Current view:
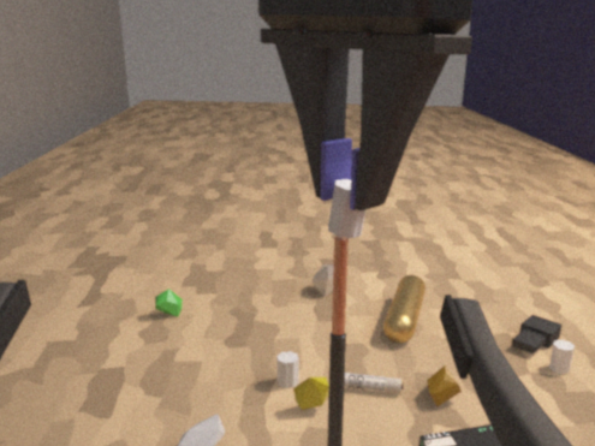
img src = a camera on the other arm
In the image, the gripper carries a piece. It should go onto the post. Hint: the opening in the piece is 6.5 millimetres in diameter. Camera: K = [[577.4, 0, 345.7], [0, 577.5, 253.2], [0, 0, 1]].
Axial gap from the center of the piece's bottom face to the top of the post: 2.4 mm
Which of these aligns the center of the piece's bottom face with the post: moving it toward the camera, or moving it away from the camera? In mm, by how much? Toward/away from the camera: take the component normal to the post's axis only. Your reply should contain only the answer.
1.0 mm away
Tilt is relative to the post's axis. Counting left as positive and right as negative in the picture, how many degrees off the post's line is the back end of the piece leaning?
-8°
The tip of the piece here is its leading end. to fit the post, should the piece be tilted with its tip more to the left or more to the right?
right
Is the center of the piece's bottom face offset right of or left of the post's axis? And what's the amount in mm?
1.2 mm right
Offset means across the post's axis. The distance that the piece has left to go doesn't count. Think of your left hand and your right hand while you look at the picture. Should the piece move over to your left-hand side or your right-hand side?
It should move over to the left-hand side.
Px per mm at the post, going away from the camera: 0.8
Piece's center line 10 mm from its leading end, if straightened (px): (345, 209)
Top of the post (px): (341, 236)
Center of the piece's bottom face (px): (344, 231)
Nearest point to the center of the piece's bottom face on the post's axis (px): (341, 230)
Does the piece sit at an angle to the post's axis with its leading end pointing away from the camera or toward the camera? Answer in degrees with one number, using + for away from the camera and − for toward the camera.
2
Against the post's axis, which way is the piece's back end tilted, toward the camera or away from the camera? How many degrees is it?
2° toward
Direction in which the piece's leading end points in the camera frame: [-0.17, 0.91, 0.39]
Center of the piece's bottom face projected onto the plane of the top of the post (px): (344, 236)
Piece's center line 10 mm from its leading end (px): (348, 209)
